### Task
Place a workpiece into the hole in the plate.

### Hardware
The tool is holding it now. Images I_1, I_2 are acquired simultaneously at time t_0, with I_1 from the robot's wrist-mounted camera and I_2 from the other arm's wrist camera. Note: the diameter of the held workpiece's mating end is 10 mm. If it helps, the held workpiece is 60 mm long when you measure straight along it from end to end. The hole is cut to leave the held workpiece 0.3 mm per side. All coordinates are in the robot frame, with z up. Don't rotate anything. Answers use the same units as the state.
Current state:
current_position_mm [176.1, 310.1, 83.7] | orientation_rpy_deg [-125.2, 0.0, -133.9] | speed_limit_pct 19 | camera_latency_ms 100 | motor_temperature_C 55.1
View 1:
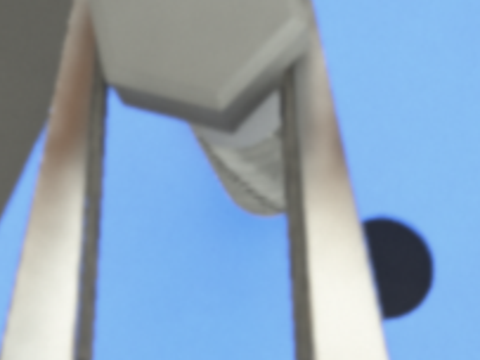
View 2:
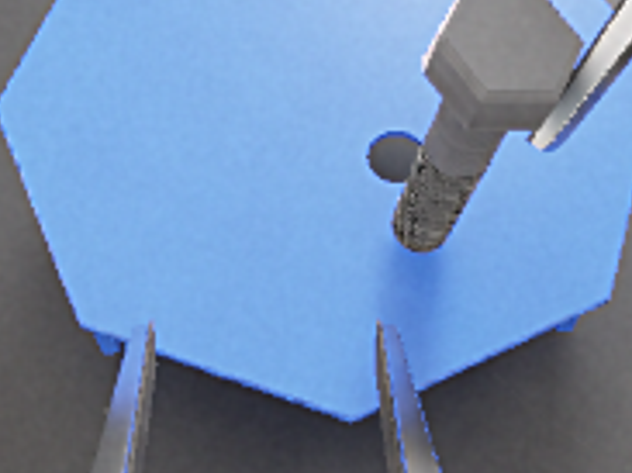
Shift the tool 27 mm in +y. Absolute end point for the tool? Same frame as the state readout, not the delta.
[176.1, 337.1, 83.7]
